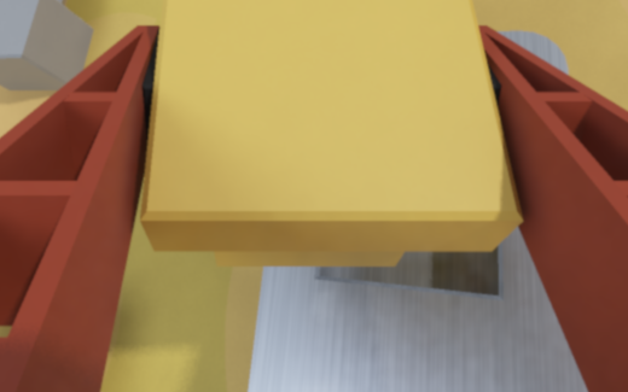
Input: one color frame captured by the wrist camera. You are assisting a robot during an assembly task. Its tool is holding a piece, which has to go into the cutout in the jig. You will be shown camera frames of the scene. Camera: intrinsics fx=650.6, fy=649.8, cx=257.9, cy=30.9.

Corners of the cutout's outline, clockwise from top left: (332, 113), (495, 116), (498, 295), (318, 275)
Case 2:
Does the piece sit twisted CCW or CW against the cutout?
It sits twisted 9° CCW.
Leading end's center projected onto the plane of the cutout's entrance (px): (331, 205)
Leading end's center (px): (302, 181)
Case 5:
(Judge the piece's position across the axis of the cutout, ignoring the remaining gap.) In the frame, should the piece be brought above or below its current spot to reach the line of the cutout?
Above
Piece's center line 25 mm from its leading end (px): (309, 133)
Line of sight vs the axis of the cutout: 15°
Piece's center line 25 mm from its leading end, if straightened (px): (266, 150)
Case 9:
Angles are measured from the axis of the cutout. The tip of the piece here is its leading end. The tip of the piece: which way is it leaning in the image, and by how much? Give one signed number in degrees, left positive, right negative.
20°
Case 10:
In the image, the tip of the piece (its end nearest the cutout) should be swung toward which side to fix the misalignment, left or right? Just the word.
right
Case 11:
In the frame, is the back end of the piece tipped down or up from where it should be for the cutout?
up
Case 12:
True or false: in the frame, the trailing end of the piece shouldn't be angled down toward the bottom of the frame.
False
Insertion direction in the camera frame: [0.34, 0.43, 0.83]
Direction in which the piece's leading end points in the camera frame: [0.00, 0.56, 0.83]
